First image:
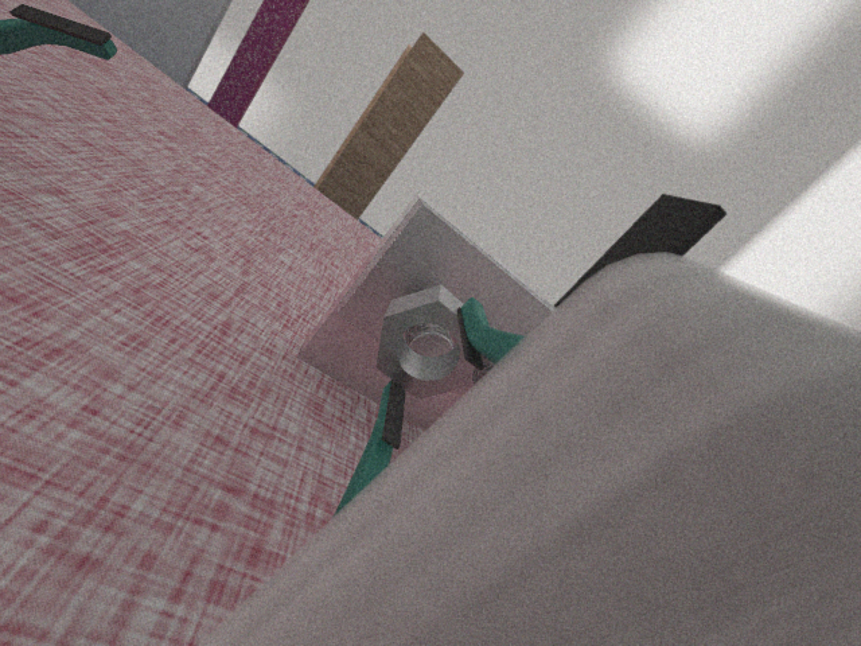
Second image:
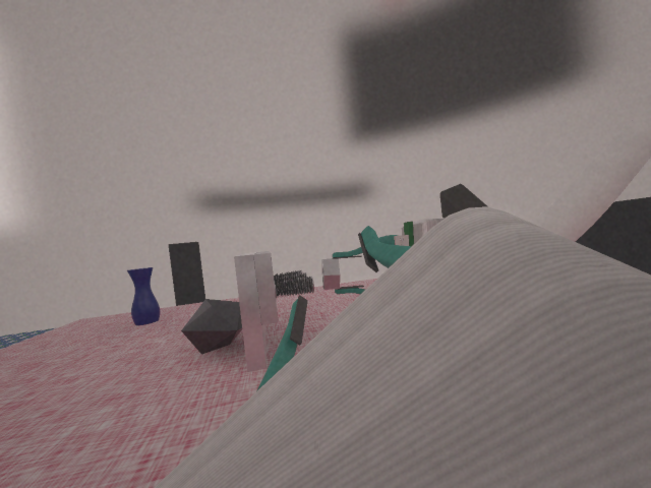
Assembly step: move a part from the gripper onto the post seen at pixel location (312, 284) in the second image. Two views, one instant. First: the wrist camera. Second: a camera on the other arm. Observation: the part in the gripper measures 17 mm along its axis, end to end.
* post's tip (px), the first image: (430, 354)
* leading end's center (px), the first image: (431, 331)
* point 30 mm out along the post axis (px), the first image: (439, 398)
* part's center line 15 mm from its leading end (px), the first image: (428, 350)
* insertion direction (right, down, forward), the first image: [-0.10, -0.43, 0.90]
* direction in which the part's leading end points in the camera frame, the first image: [0.06, -0.38, 0.92]
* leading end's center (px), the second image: (322, 274)
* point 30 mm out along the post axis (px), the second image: (338, 280)
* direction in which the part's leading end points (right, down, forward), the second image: [-1.00, 0.05, -0.09]
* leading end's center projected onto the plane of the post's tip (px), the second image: (313, 275)
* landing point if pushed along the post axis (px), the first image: (428, 319)

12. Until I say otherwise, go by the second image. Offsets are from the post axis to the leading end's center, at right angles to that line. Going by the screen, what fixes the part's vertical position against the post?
Bring it lower

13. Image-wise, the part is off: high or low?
High

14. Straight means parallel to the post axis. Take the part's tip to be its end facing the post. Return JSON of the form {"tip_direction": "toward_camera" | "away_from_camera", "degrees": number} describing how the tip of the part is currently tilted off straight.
{"tip_direction": "away_from_camera", "degrees": 9}

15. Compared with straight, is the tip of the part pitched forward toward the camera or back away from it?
The tip is pitched back away from the camera.

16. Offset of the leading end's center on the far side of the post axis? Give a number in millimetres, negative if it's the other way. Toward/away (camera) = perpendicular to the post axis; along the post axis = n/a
-12
